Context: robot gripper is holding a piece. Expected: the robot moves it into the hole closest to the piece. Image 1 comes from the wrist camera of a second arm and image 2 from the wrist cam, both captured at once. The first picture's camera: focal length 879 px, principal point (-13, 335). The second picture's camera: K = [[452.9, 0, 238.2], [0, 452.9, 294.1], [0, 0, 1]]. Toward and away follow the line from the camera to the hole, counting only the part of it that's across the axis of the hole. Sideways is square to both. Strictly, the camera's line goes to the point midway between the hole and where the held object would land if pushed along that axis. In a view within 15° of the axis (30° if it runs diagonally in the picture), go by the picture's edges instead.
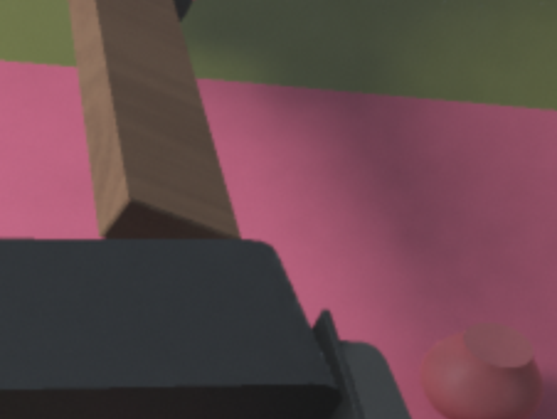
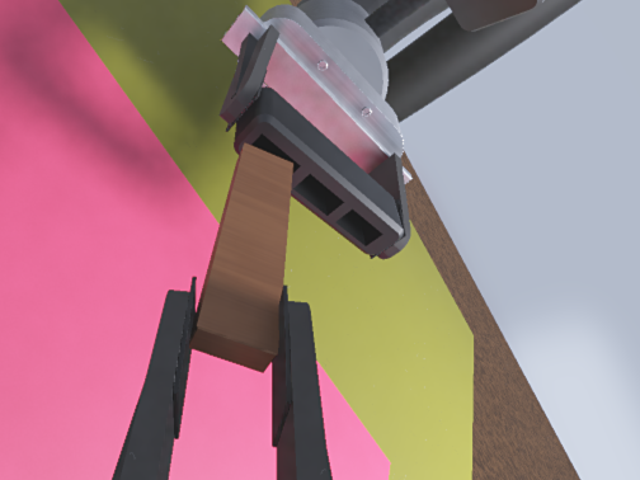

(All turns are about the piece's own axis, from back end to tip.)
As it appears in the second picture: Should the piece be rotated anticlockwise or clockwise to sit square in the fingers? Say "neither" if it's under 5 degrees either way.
anticlockwise

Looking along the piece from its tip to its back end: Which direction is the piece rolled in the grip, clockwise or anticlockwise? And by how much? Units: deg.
anticlockwise, 16 degrees
